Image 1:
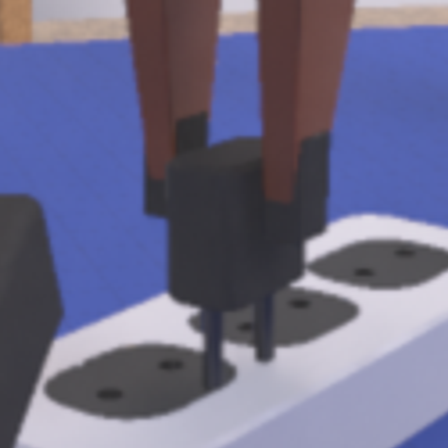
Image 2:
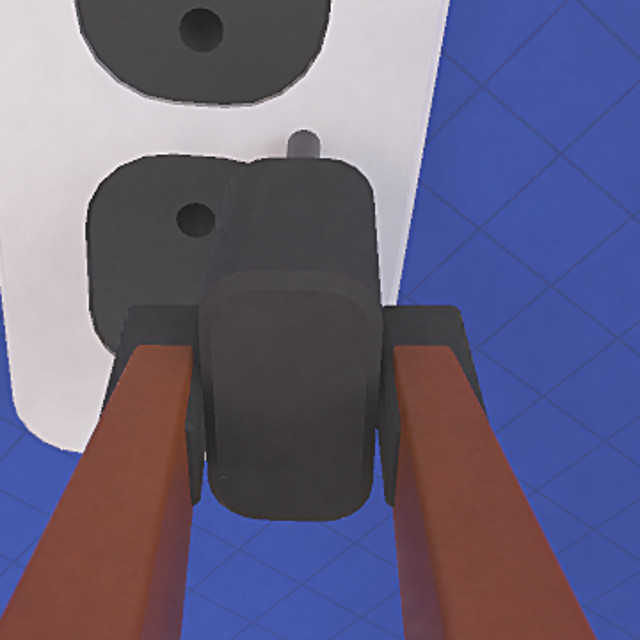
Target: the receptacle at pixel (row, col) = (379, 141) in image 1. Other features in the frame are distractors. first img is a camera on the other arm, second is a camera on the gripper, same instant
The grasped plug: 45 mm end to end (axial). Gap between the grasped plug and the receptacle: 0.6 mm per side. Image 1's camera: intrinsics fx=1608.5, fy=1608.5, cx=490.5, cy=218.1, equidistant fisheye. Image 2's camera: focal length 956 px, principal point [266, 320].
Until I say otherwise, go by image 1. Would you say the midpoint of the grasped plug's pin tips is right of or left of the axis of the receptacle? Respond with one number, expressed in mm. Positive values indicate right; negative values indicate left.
20

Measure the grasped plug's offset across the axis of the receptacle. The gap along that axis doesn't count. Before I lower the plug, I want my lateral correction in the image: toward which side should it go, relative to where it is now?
The left.

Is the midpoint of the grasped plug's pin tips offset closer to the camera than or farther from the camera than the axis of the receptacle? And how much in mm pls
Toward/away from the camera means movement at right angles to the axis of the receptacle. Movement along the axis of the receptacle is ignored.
1 mm farther

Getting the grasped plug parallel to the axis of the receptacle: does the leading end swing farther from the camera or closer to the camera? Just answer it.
farther

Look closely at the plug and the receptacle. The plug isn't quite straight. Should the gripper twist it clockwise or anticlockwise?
clockwise

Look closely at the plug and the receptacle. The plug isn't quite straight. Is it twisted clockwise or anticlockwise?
anticlockwise

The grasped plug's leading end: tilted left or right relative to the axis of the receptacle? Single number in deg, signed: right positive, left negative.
1
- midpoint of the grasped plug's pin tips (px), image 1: [239, 374]
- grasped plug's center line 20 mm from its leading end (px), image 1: [238, 276]
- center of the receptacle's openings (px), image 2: [194, 277]
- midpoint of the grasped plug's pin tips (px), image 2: [303, 208]
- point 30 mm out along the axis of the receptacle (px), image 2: [173, 412]
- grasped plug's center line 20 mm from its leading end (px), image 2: [298, 283]
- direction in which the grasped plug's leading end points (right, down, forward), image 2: [0.06, -0.55, 0.83]
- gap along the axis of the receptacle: 1 mm
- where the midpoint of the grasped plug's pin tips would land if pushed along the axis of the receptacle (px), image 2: [303, 206]
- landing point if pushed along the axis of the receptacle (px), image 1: [239, 376]

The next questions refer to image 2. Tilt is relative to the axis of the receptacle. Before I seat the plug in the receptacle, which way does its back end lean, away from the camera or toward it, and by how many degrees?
Toward the camera, by 2 degrees.

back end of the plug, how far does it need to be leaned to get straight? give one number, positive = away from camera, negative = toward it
+2°
